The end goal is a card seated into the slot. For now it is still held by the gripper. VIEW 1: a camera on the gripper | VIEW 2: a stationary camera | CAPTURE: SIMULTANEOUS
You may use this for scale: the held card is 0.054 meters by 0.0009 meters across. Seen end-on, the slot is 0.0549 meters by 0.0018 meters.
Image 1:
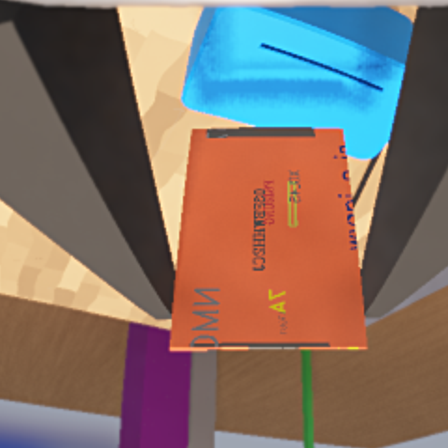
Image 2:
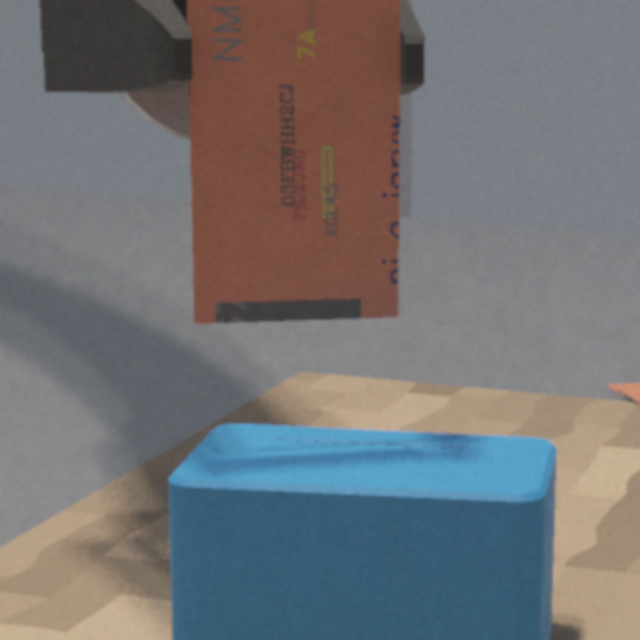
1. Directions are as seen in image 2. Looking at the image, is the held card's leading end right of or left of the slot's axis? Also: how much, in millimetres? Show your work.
Tip at (298, 320), slot at (380, 443)
Gap along the axis ≈ 35.8 mm
Pushed straight in, it lands at (299, 450)
Its miss has a component of 81.6 px left
Scale that way ≈ 3.73 px/mm
Offset = 81.6 / 3.73 = 21.9 mm
So: 21.9 mm left
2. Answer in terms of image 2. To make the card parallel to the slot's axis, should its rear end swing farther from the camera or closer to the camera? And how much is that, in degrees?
0 degrees
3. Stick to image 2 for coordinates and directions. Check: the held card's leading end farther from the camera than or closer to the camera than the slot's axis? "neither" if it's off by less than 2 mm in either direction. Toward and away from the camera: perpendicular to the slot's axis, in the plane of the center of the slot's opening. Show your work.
Image 2: tip at (298, 320), slot at (380, 443)
Image 1: tip at (267, 127), slot at (325, 67)
Let g be the gap along the axis, d the offset away from image 2's camera, and s the offset to the right in image 2
s ≈ -21.9 mm
In image 2 it looks 32.4 mm out along the axis: 0.96 g + 0.26 d + 0.01 s = 32.4
In image 1 it looks 19.4 mm out along the axis: 0.59 g - 0.74 d + 0.33 s = 19.4
Solving: g = 36.0 mm, d = -7.3 mm
So: closer
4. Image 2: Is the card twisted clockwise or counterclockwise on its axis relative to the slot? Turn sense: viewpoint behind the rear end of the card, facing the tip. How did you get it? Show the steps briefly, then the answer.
Across its tip, its midline runs from (199, 323) to (393, 317)
Matched to the slot, that would run from (201, 315) to (395, 325)
So it's rolled about 23° counterclockwise
So: counterclockwise
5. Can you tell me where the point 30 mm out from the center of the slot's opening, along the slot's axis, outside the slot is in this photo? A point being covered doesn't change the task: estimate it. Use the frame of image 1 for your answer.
(331, 113)
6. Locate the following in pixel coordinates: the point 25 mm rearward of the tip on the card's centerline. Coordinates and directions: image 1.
(267, 177)
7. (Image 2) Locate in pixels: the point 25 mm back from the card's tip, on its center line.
(297, 226)
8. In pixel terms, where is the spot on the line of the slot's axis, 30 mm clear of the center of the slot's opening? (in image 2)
(381, 336)
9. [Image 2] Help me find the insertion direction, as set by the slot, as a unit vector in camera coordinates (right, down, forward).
[-0.05, 0.96, 0.28]
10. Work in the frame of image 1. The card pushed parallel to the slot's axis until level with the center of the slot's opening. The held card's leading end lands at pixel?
(267, 71)
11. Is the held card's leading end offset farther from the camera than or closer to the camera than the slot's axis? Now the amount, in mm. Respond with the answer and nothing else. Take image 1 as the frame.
0.2 mm farther
